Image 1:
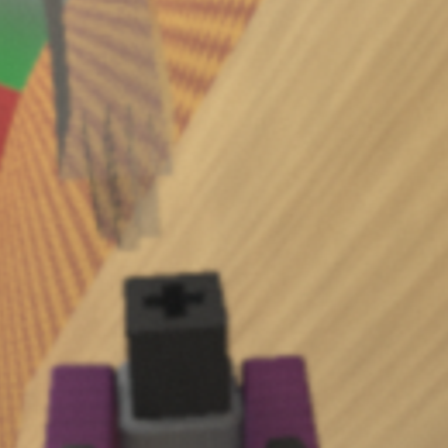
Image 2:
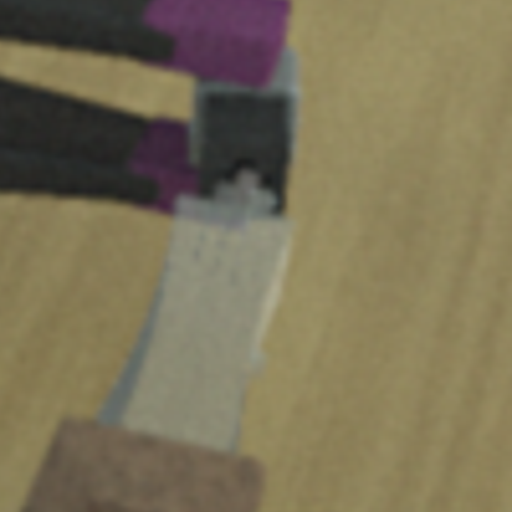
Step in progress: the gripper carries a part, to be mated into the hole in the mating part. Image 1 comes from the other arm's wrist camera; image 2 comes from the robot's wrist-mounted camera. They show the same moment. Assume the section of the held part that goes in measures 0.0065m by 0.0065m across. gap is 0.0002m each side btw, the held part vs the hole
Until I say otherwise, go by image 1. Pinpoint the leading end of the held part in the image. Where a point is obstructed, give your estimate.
(130, 232)

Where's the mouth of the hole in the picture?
(174, 300)

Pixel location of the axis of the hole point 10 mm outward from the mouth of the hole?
(170, 220)

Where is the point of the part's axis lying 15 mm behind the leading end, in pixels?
(115, 109)

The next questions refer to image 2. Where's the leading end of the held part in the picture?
(245, 194)

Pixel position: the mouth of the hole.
(243, 182)

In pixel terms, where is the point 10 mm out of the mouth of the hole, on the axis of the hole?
(242, 229)

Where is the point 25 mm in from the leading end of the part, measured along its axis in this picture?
(207, 321)

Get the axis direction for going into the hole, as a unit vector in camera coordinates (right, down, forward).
[0.13, -0.44, 0.89]

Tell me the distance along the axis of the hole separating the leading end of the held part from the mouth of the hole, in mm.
8.9 mm

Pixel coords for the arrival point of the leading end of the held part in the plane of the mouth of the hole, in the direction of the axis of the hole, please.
(246, 153)

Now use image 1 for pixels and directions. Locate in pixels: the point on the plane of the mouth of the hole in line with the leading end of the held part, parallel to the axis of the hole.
(135, 302)

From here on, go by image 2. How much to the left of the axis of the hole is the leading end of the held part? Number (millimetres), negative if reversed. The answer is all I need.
-0.3

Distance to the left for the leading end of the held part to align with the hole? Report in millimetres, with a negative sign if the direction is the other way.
0.3

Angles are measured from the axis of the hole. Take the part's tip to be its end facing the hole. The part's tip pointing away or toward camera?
away

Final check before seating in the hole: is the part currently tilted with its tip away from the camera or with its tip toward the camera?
It is tilted with its tip 2.6° away from the camera.

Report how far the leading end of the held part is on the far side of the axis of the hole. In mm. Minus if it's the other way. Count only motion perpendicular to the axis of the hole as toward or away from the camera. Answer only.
-4.2

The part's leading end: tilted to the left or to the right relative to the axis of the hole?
Right

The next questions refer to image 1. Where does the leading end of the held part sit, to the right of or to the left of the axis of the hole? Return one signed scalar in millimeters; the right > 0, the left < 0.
-4.2
